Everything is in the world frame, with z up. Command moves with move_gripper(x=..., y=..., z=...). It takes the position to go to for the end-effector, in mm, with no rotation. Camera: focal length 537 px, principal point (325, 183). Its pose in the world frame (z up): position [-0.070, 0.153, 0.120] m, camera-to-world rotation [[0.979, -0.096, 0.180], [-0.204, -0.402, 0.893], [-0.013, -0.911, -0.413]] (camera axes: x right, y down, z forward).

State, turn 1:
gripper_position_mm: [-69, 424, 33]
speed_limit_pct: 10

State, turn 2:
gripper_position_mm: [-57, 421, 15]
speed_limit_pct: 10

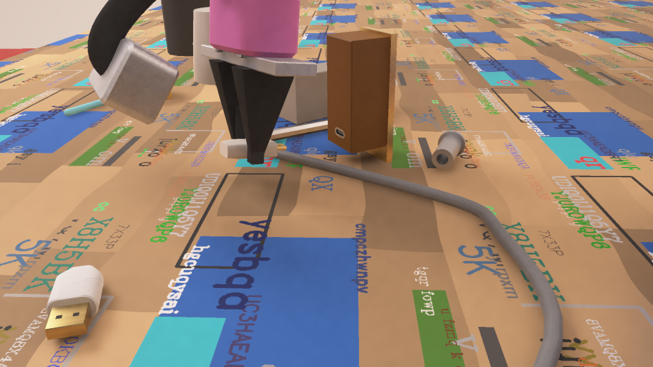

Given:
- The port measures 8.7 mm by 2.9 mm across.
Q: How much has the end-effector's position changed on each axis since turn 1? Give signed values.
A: [12, -3, -18]

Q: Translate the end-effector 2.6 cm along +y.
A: move_gripper(x=-57, y=447, z=15)

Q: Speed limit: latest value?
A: 10%

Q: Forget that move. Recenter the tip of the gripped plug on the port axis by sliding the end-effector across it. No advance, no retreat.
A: move_gripper(x=-57, y=421, z=16)
